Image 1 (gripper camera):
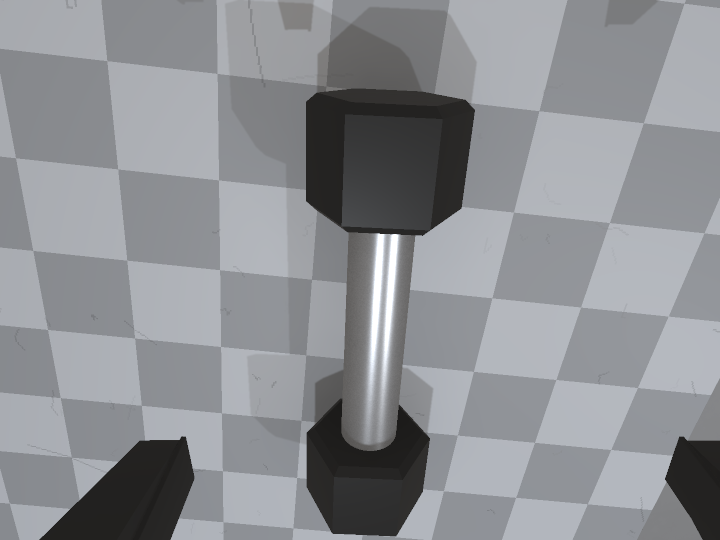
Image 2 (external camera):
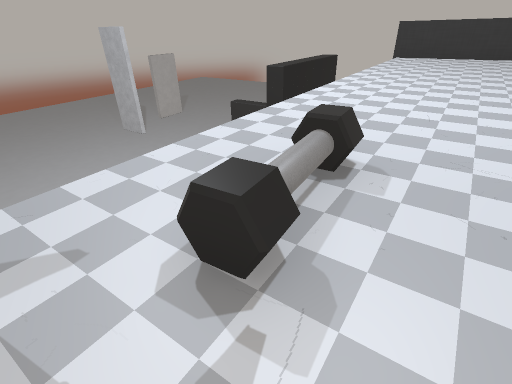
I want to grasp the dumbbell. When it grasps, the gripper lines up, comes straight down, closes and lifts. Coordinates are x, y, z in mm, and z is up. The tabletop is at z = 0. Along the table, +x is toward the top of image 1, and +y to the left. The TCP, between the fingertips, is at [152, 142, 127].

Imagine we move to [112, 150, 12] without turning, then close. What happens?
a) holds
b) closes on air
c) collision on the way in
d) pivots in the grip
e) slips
a

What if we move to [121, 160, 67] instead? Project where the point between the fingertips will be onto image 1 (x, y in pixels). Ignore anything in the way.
[344, 382]

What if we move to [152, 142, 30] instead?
[398, 244]

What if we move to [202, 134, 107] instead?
[478, 142]

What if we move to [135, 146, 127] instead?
[400, 525]

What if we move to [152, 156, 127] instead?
[348, 456]

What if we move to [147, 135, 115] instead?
[454, 430]
